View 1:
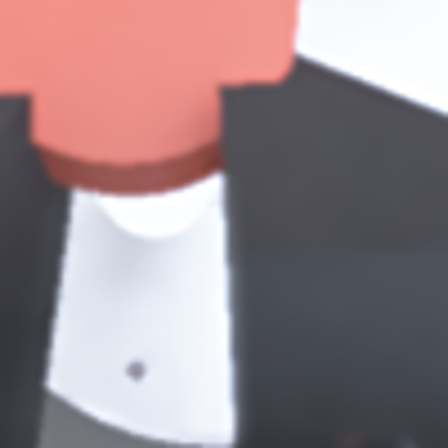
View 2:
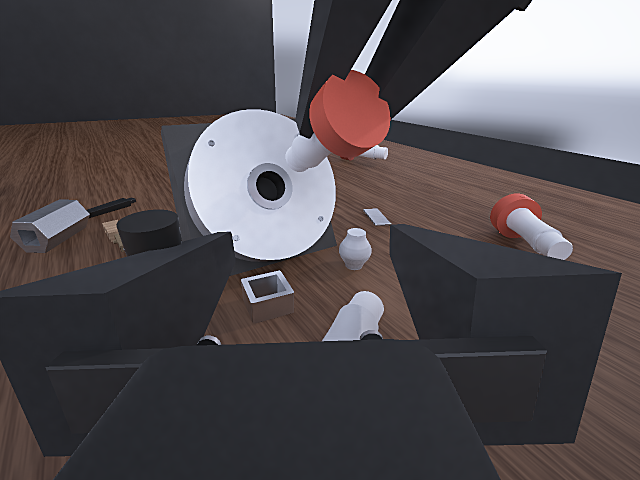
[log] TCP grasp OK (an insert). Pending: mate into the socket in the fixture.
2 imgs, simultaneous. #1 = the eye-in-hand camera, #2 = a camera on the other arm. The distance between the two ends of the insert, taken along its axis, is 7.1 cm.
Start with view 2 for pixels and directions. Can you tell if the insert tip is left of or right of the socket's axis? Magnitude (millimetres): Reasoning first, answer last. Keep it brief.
Leading end at [297, 159], socket at [270, 185]
Gap along the axis ≈ 16.8 mm
Pushed straight in, it lands at [288, 167]
Its miss has a component of 16.9 px right
Scale that way ≈ 1.38 px/mm
Offset = 16.9 / 1.38 = 12.2 mm
Final answer: right, 12.2 mm

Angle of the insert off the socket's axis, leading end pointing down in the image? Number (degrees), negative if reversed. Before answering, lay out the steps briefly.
Leading end at [297, 159]
50 mm back along its center line: [335, 127]
If it were straight, that would be at [336, 128]
The difference has a component of 0.4 px up in the image
At about 1.82 px/mm, that's 0.4 / 1.82 = 0.2 mm
Its tail end leans asin(0.2 / 50) = 0° that way
Final answer: 0

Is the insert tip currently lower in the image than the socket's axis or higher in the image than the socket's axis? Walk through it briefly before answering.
Leading end at [297, 159], socket at [270, 185]
Gap along the axis ≈ 16.8 mm
Pushed straight in, it lands at [288, 167]
Its miss has a component of 21.3 px up in the image
Scale that way ≈ 1.4 px/mm
Offset = 21.3 / 1.4 = 15.2 mm
Final answer: higher

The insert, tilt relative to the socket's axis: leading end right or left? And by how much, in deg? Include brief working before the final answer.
Leading end at [297, 159]
50 mm back along its center line: [335, 127]
If it were straight, that would be at [336, 128]
The difference has a component of 0.7 px left
At about 1.7 px/mm, that's 0.7 / 1.7 = 0.4 mm
Its tail end leans asin(0.4 / 50) = 0° that way
Final answer: 0°
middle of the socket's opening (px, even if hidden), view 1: [211, 115]
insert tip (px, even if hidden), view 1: [156, 183]
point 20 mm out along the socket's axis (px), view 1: [209, 75]
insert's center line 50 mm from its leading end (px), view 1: [138, 70]
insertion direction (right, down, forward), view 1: [0.04, 0.35, 0.93]
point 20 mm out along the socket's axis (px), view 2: [281, 177]
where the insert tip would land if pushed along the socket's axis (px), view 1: [161, 210]

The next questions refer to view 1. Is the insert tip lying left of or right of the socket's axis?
left
